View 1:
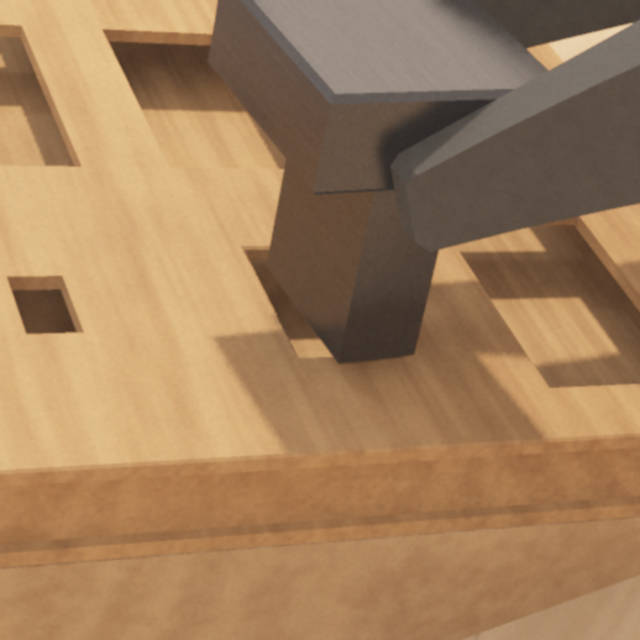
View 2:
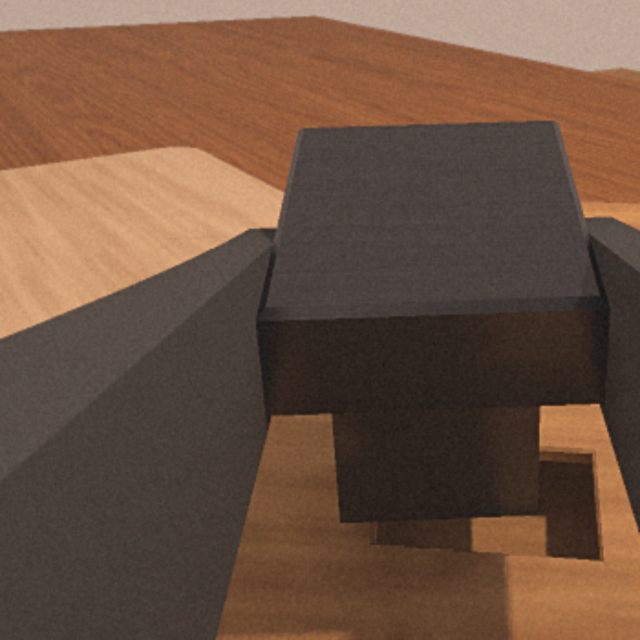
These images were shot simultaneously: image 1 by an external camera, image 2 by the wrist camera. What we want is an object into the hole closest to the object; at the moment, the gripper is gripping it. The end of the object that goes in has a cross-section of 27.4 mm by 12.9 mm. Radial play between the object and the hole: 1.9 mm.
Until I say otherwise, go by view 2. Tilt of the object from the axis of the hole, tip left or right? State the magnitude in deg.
0 degrees
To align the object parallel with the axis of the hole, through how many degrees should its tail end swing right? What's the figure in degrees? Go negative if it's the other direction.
0
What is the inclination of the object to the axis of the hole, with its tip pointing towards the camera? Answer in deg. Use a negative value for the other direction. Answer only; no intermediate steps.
0
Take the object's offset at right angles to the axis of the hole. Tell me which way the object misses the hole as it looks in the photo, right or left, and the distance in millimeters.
Left, 7.2 millimeters
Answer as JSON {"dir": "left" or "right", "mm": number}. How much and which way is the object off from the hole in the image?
{"dir": "left", "mm": 7.2}
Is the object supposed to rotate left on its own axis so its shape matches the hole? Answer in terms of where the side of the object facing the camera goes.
yes
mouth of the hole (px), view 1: (321, 298)
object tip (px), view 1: (337, 316)
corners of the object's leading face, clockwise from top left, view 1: (274, 275), (334, 270), (402, 357), (340, 364)
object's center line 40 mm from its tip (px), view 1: (385, 86)
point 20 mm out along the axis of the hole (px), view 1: (343, 189)
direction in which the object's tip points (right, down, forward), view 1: [-0.24, 0.83, 0.51]
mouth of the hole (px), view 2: (488, 494)
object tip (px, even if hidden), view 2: (438, 483)
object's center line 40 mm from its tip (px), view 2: (432, 257)
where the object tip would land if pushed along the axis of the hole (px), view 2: (438, 491)
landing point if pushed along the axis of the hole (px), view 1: (335, 324)
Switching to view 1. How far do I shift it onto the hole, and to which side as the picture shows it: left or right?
3.0 mm to the left
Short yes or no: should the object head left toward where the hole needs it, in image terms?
Yes
